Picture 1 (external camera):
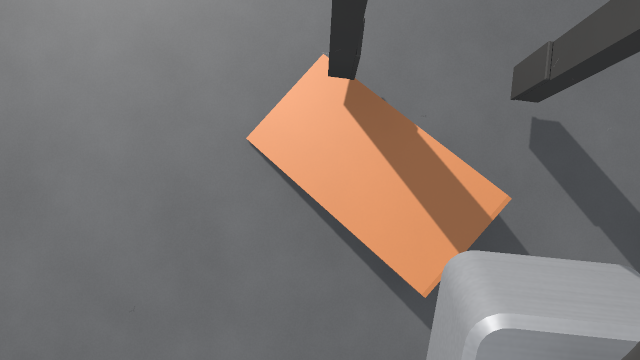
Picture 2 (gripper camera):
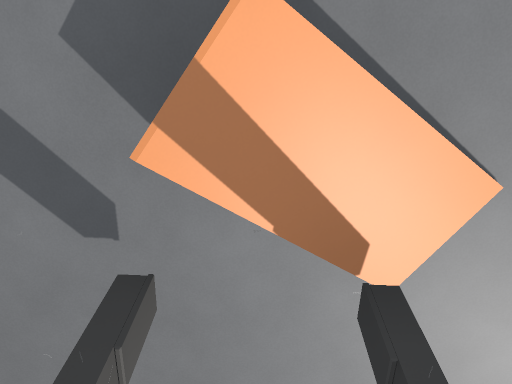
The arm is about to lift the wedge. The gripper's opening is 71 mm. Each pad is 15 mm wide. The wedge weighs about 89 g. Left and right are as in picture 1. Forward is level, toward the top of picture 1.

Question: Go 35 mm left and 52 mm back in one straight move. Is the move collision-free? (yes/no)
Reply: no
